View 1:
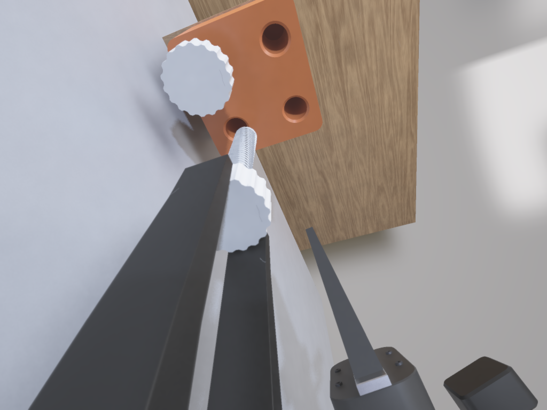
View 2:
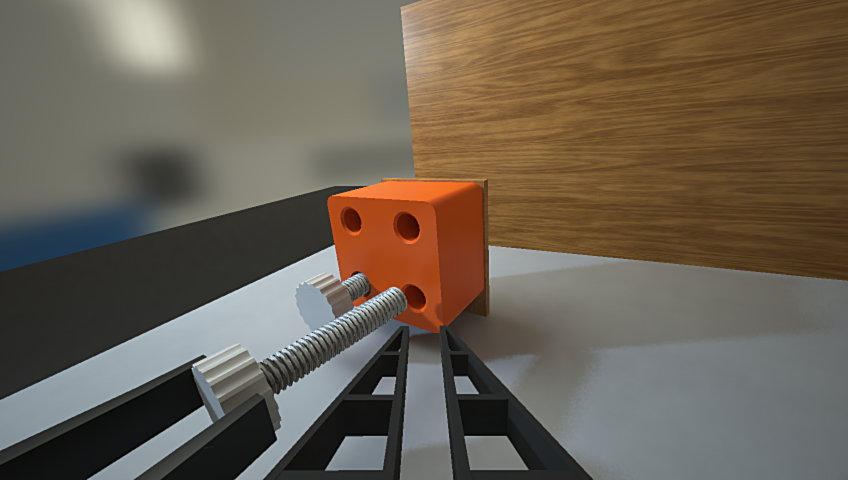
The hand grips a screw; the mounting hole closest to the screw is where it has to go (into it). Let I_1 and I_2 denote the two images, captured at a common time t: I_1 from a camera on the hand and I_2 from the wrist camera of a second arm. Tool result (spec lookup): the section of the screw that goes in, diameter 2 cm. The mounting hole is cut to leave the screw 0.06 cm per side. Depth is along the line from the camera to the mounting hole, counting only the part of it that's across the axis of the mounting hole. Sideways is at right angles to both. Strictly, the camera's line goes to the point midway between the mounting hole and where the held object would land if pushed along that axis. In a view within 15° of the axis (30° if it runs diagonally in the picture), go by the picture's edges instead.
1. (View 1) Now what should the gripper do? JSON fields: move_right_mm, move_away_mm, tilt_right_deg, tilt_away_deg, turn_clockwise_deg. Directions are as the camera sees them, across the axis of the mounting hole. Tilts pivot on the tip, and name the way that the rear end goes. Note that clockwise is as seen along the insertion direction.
{"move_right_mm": -9.8, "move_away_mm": 3.8, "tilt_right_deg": 3, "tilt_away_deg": 4, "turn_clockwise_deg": 0}
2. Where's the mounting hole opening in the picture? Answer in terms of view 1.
(236, 129)
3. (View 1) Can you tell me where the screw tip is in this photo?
(246, 137)
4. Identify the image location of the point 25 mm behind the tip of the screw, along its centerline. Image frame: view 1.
(243, 147)
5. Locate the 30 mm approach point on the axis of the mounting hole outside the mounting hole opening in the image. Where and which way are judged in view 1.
(233, 143)
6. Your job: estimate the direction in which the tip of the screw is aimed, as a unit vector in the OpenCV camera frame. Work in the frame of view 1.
[0.01, -0.55, 0.84]
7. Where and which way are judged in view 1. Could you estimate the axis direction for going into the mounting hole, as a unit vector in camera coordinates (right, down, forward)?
[-0.02, -0.62, 0.79]
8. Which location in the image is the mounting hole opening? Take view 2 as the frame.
(413, 298)
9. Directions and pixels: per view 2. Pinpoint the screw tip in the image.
(397, 298)
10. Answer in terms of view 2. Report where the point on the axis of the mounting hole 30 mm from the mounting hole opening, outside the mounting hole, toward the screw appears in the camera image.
(389, 316)
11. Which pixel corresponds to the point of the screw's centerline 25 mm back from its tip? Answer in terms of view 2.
(372, 314)
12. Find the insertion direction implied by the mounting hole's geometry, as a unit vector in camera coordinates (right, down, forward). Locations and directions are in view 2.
[0.58, -0.31, 0.76]
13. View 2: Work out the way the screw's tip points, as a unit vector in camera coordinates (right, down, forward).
[0.65, -0.30, 0.70]
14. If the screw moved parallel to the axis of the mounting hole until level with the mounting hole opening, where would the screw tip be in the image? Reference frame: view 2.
(414, 287)
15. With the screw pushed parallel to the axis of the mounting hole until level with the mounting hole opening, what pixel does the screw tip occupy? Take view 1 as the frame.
(247, 127)
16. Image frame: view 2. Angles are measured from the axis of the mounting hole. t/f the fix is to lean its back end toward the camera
true
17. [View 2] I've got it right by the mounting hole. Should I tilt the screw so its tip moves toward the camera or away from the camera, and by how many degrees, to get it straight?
Tip away from the camera, 4°
